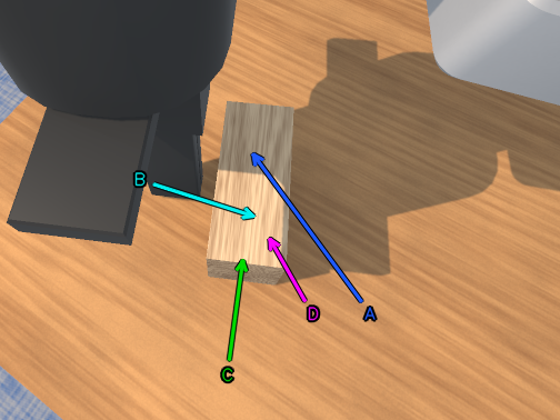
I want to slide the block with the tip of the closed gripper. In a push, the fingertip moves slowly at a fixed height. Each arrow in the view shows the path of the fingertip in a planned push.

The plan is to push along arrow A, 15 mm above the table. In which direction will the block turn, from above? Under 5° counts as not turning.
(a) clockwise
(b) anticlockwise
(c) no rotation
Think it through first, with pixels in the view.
The push goes from (361, 301) to (253, 154).
In the view, it goes mostly up.
The center of mass is at (250, 192).
The push's line passes right of the center of mass.
Pushing up, right of the center of mass, turns it counterclockwise.
Answer: b
